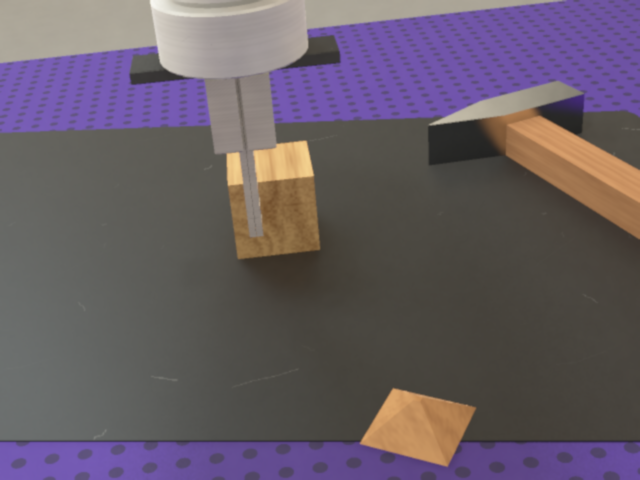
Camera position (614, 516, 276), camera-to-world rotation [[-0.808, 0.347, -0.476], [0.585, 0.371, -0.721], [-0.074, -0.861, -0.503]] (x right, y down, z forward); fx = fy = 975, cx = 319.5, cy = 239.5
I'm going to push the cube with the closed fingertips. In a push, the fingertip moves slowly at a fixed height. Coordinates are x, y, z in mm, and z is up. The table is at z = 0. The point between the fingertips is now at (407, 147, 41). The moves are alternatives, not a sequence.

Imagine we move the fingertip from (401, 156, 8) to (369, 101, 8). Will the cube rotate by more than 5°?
No.

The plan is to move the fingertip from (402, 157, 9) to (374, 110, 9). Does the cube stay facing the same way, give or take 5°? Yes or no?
Yes

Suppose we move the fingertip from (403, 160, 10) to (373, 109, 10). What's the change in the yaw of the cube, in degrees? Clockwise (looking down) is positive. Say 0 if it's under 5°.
0

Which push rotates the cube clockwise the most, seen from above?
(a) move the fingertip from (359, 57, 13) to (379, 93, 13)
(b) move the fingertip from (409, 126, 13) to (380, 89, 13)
(b)

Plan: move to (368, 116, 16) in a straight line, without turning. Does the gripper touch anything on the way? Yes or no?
Yes

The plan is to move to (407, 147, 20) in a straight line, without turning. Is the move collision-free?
Yes
